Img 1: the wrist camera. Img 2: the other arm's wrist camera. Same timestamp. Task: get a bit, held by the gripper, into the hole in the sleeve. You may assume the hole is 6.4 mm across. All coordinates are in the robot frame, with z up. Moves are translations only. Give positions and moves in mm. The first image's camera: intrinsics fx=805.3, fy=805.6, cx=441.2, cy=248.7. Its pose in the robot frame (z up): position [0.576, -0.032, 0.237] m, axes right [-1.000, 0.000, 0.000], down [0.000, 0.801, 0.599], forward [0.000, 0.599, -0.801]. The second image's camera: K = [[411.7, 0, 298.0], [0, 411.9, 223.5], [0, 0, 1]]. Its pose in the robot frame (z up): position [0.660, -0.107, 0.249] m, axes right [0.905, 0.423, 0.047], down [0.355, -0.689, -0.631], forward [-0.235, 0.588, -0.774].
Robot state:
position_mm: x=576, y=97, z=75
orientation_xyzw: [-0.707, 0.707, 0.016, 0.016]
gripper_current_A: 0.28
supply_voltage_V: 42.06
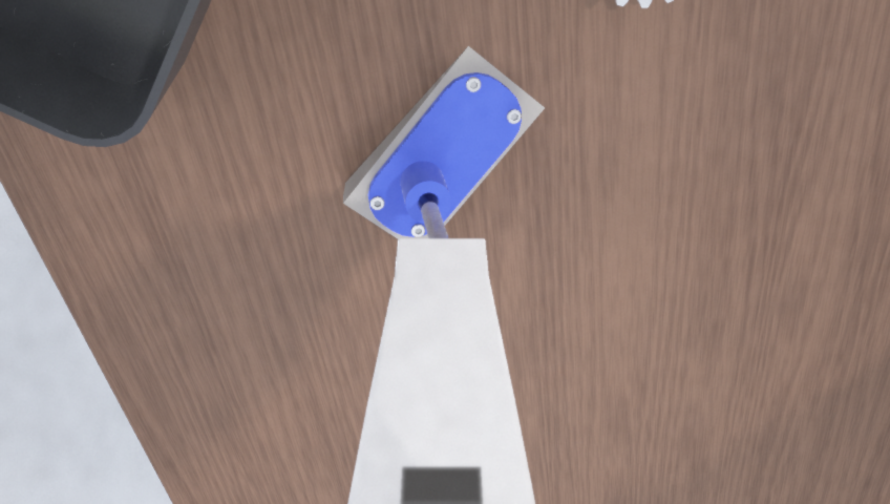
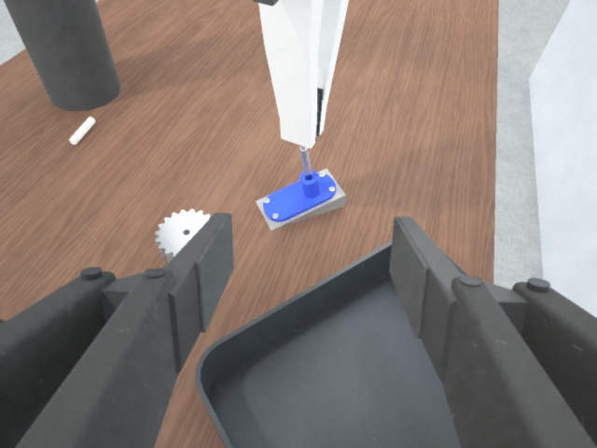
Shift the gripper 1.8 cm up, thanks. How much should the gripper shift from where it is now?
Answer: x=0, y=0, z=18
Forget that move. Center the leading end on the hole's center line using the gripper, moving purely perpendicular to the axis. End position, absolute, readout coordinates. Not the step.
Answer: x=576, y=97, z=75
